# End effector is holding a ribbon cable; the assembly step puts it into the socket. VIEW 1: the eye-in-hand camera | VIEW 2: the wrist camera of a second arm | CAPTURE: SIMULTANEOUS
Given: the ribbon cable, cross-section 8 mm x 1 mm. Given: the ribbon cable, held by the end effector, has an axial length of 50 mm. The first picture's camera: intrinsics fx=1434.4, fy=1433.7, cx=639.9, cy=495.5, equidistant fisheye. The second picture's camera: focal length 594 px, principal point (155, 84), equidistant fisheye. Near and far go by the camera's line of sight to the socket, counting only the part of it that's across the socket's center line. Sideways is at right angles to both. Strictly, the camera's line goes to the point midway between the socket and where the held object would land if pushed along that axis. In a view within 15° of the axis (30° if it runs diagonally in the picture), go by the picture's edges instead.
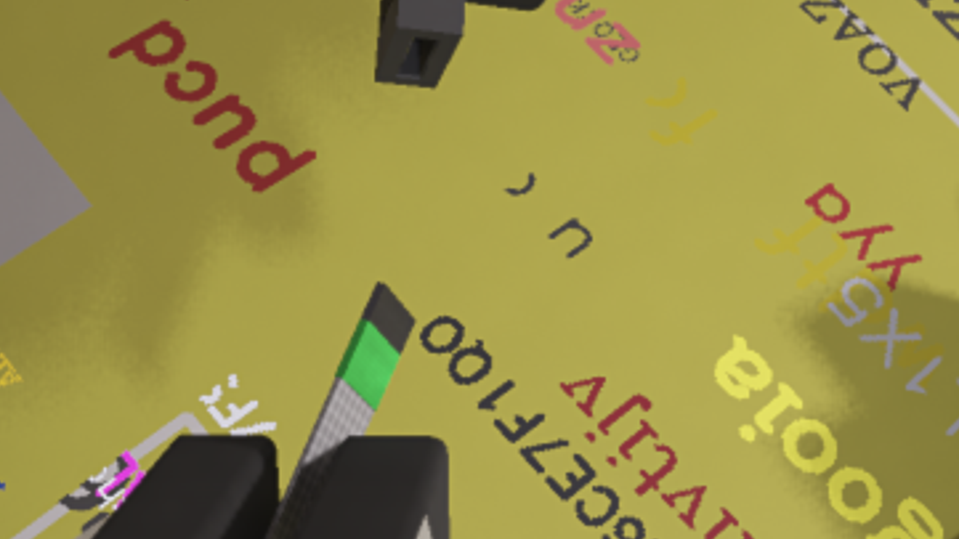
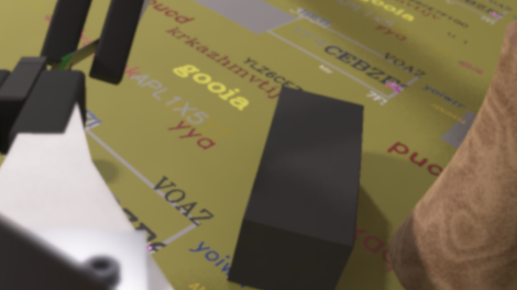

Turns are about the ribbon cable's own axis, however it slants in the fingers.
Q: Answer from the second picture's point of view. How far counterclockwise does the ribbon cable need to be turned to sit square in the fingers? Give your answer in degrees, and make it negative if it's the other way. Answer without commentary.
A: +16
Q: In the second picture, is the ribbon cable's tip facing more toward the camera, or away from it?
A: Toward
